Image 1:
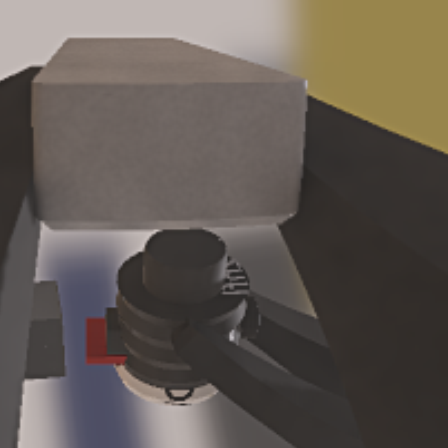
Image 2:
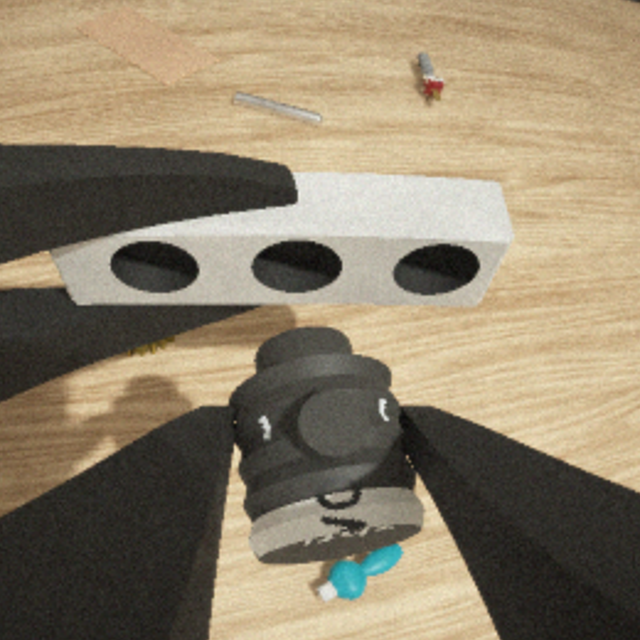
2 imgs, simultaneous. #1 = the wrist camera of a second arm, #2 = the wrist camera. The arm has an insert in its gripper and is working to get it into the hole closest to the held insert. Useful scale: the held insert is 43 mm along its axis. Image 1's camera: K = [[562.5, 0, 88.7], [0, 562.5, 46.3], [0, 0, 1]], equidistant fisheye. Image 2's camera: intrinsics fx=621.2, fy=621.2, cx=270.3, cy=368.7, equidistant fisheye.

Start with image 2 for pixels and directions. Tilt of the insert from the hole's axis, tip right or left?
left
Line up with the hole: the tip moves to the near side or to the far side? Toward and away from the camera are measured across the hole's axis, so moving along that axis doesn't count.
far side
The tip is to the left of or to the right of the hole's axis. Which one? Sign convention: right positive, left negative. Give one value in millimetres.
0.7
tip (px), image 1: (186, 246)
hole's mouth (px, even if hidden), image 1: (140, 129)
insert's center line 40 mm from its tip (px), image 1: (174, 358)
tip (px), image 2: (302, 350)
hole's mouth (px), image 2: (297, 268)
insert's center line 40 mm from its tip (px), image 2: (337, 530)
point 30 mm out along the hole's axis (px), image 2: (299, 372)
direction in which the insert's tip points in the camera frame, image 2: [-0.15, -0.89, 0.44]
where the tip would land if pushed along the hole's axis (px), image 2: (298, 238)
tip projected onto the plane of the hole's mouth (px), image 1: (191, 129)
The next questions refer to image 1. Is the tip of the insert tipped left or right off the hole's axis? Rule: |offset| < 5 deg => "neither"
neither
